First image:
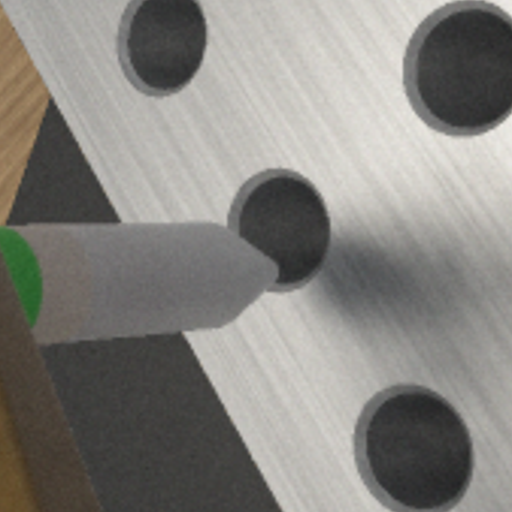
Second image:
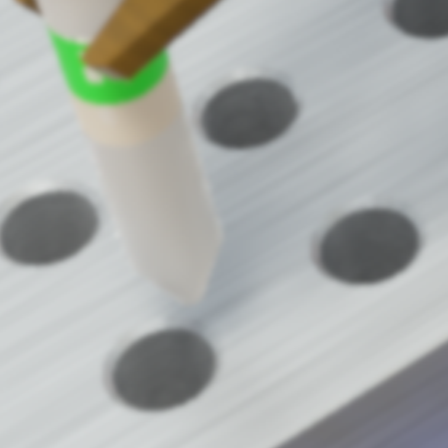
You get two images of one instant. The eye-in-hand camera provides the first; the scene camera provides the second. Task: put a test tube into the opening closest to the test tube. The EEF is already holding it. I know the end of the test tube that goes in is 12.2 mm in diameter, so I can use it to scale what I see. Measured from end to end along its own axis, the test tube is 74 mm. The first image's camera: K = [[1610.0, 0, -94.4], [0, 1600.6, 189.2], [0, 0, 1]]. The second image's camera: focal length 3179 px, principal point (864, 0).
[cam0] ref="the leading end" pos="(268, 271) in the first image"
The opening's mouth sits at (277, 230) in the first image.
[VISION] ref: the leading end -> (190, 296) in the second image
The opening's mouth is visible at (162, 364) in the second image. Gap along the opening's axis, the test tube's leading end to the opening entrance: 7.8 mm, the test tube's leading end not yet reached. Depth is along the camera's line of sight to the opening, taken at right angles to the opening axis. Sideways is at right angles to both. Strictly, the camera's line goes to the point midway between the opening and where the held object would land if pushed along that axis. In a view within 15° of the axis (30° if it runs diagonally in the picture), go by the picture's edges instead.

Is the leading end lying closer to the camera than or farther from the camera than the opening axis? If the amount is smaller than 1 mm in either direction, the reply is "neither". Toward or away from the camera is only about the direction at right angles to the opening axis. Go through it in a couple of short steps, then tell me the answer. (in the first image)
The first image: leading end at (268, 271), opening at (277, 230)
The second image: leading end at (190, 296), opening at (162, 364)
Let g be the gap along the axis, d the offset away from the first image's camera, and s the offset downward in the first image
s ≈ 5.0 mm
In the first image it looks 1.1 mm out along the axis: 0.59 g + 0.81 d - 0.02 s = 1.1
In the second image it looks 6.9 mm out along the axis: 0.64 g - 0.73 d - 0.24 s = 6.9
Solving: g = 7.8 mm, d = -4.2 mm
Final answer: closer
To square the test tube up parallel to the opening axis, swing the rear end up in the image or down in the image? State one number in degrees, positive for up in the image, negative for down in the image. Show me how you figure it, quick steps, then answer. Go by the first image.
Leading end at (268, 271)
30 mm back along its center line: (91, 281)
If it were straight, that would be at (94, 279)
The difference has a component of 2.0 px down in the image
At about 9.48 px/mm, that's 2.0 / 9.48 = 0.2 mm
Its rear end leans asin(0.2 / 30) = 0° that way
Final answer: 0
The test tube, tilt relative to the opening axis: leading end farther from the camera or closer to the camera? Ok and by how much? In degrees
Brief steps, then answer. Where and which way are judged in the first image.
If it were straight, the test tube would be seen about 37° from end-on
It's seen about 37° from end-on
Its rear end leans 37 - 37 = 0°
Final answer: 0°
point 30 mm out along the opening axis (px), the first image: (112, 233)
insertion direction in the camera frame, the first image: [0.76, 0.01, 0.65]
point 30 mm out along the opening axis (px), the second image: (109, 212)
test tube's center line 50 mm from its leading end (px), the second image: (104, 28)
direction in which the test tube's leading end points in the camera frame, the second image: [0.04, 0.68, 0.73]
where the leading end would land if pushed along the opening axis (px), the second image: (203, 334)
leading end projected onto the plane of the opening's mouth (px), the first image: (307, 270)
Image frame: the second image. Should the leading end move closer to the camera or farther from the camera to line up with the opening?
closer
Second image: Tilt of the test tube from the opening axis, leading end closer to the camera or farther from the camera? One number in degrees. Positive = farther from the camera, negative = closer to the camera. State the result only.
1
